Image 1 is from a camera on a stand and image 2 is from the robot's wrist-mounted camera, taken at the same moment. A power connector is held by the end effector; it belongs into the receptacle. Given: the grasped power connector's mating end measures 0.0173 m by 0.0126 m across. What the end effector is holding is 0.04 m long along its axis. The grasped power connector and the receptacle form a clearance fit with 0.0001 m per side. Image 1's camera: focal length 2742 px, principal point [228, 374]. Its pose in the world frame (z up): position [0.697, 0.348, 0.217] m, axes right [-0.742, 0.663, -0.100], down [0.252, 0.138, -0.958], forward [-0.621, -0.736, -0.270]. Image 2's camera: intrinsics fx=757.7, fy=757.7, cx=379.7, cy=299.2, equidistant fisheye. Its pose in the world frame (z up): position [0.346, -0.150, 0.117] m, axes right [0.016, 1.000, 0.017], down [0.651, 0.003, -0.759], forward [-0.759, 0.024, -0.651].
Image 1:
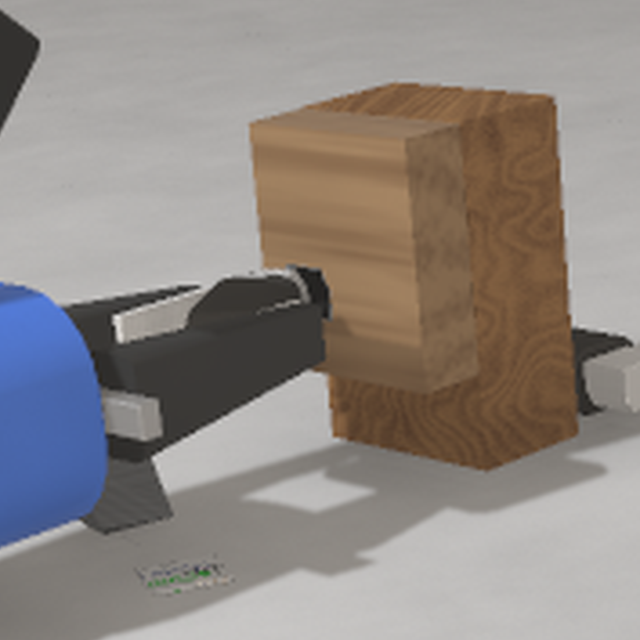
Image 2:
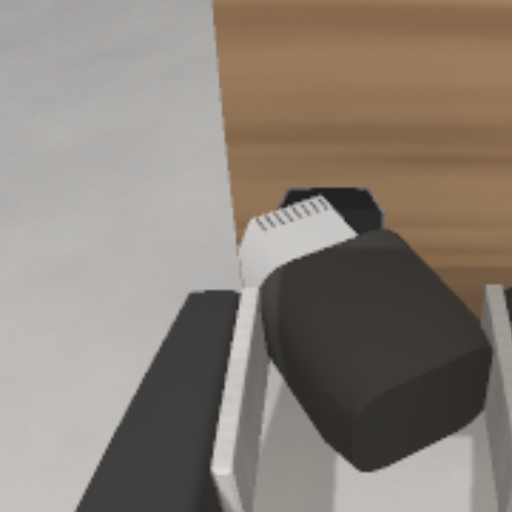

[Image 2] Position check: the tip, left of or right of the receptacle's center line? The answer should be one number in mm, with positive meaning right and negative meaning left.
-6.3
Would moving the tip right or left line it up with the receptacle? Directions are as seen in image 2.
right
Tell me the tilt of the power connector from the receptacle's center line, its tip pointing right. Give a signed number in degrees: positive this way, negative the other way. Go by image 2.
-30
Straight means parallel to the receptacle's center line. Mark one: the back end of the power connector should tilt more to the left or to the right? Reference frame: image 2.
left
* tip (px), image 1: [275, 292]
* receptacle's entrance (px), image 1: [306, 291]
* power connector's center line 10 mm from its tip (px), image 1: [264, 305]
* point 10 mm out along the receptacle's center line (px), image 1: [277, 301]
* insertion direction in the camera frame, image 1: [0.74, -0.25, 0.62]
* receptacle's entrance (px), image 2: [329, 221]
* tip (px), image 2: [288, 237]
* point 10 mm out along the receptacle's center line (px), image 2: [326, 258]
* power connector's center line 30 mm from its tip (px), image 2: [386, 361]
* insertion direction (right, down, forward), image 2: [-0.02, -0.65, 0.76]
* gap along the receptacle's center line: 4.7 mm
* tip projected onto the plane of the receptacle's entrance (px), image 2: [290, 220]
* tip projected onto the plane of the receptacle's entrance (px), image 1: [289, 288]
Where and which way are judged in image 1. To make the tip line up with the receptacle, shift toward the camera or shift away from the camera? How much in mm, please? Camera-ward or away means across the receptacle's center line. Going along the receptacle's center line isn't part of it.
toward, 6.0 mm
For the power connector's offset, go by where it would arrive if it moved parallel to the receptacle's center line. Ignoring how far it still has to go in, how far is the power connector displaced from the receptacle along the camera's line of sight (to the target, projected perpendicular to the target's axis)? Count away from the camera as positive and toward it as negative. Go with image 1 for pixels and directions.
+6.0 mm
